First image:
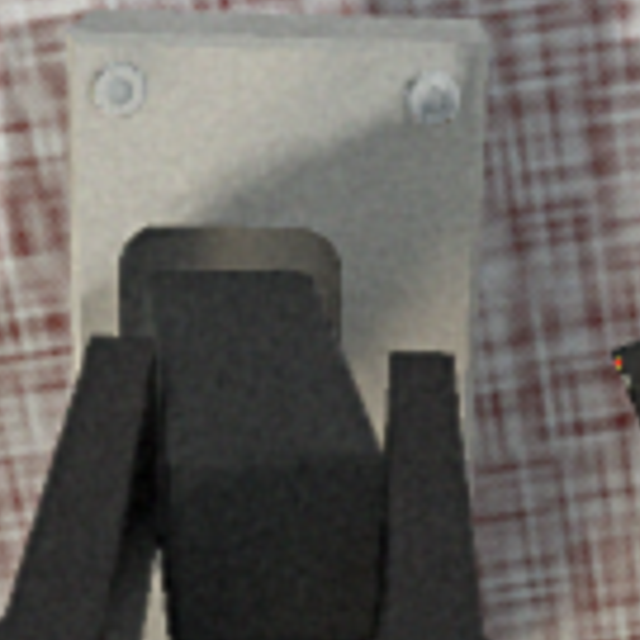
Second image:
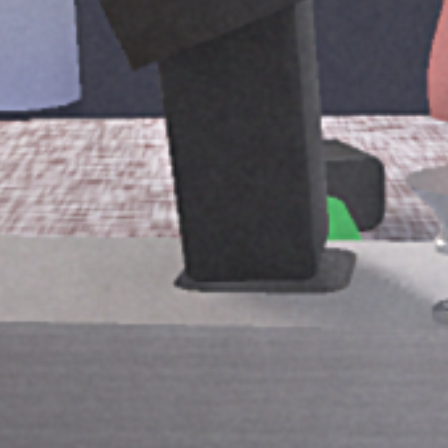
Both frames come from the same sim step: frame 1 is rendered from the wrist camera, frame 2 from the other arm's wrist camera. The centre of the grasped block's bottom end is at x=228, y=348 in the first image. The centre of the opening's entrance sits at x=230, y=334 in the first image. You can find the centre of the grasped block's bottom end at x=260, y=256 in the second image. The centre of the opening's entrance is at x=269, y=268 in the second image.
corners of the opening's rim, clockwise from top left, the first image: x=117, y=223, x=343, y=228, x=338, y=442, x=120, y=436
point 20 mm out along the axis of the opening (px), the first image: x=215, y=390
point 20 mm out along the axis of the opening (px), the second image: x=265, y=123
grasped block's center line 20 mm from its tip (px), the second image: x=246, y=115
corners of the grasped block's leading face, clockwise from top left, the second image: x=214, y=234, x=326, y=232, x=311, y=280, x=190, y=282
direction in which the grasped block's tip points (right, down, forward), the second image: [0.04, 0.90, 0.43]
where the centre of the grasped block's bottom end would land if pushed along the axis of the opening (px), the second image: x=261, y=268
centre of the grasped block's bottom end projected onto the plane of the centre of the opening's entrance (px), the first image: x=230, y=344
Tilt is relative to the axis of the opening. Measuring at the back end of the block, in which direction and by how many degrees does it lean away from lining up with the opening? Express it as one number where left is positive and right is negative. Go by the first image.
-9°
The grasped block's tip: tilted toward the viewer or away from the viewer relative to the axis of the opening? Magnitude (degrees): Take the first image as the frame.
1° toward
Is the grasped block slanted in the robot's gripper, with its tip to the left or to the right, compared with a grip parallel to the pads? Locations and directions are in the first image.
left
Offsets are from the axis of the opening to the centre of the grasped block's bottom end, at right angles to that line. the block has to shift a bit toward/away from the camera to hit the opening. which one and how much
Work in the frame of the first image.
toward, 1.1 mm
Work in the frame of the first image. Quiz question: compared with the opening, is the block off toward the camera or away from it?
Away from it
